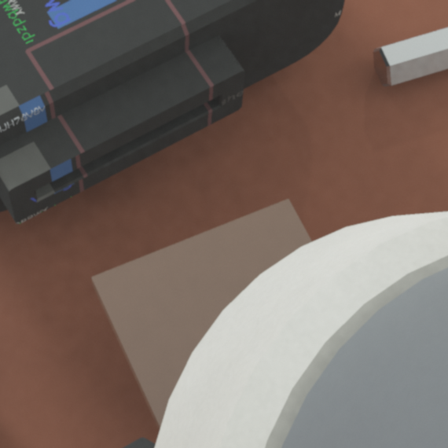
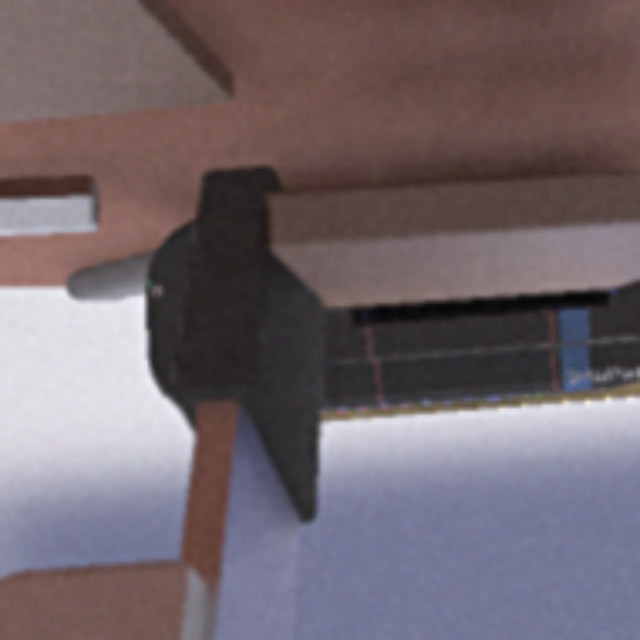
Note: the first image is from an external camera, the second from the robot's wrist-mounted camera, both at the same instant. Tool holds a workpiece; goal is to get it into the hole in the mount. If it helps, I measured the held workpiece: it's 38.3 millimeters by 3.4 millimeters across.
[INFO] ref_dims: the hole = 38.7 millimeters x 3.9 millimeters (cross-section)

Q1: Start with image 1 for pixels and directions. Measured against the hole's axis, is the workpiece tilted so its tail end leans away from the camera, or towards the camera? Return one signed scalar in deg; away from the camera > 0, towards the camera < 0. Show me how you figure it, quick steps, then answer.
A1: If it were straight, the workpiece would be seen about 69° from end-on
It's seen about 65° from end-on
Its tail end leans 69 - 65 = 4° towards the camera, so its tip points away from the camera
Answer: -4
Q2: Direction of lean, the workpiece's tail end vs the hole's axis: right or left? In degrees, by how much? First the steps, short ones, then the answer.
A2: Tip at [191, 241]
10 mm back along its center line: [214, 287]
If it were straight, that would be at [220, 285]
The difference has a component of 6.0 px left
At about 5.69 px/mm, that's 6.0 / 5.69 = 1.1 mm
Its tail end leans asin(1.1 / 10) = 6° that way, so its tip points right
Answer: 6° left
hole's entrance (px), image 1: [130, 147]
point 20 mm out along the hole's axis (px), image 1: [186, 232]
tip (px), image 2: [473, 284]
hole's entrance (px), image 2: [479, 302]
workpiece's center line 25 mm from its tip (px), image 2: [491, 268]
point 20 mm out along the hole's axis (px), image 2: [473, 286]
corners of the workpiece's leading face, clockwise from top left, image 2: [327, 281], [613, 261], [615, 286], [329, 307]
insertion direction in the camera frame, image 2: [0.04, 0.21, 0.98]
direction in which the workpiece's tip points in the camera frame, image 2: [-0.08, 0.16, 0.98]
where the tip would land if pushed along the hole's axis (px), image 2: [480, 301]
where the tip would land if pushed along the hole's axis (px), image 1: [130, 148]
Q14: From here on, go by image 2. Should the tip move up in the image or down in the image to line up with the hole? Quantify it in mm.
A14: 0.2 mm down
